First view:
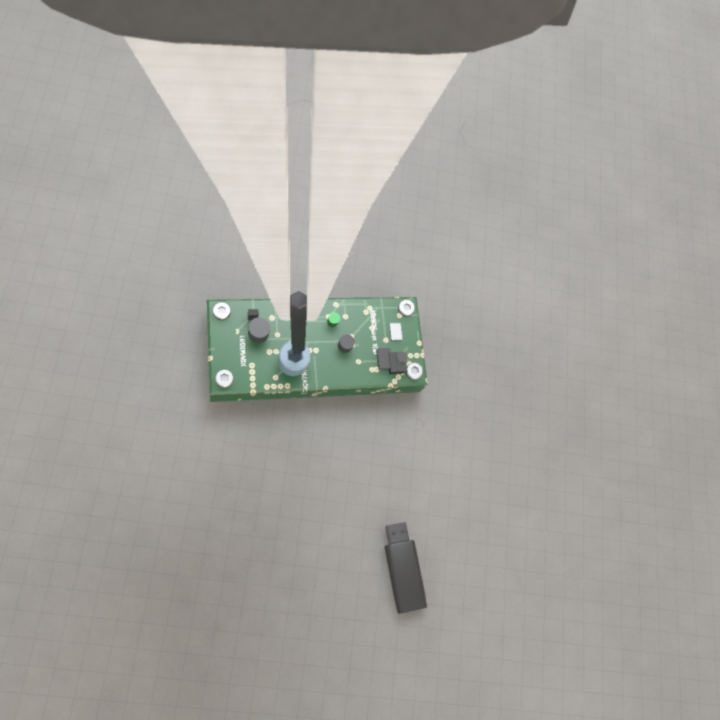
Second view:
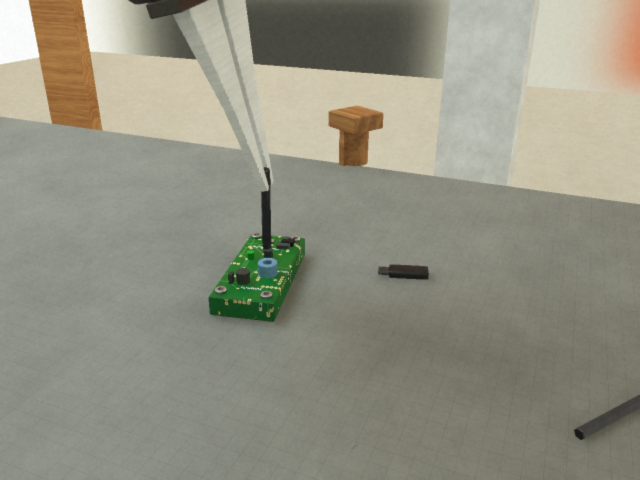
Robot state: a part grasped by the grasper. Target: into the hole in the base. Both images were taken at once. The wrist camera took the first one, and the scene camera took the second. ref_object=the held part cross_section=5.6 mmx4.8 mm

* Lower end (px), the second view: (266,247)
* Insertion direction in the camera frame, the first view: [-0.20, 0.29, 0.94]
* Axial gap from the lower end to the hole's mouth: 9.5 mm
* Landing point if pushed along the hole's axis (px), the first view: (295,354)
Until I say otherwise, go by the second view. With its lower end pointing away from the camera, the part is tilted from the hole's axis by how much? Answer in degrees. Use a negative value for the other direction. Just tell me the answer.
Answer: 7
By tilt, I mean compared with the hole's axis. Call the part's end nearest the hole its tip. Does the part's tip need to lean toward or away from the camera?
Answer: It needs to lean toward the camera.
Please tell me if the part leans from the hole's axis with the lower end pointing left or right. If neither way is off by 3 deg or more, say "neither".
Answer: neither
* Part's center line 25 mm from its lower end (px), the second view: (266,210)
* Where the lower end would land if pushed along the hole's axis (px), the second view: (267,261)
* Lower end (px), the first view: (298,346)
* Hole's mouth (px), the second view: (267,262)
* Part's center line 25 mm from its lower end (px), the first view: (298,326)
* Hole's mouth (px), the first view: (295,355)
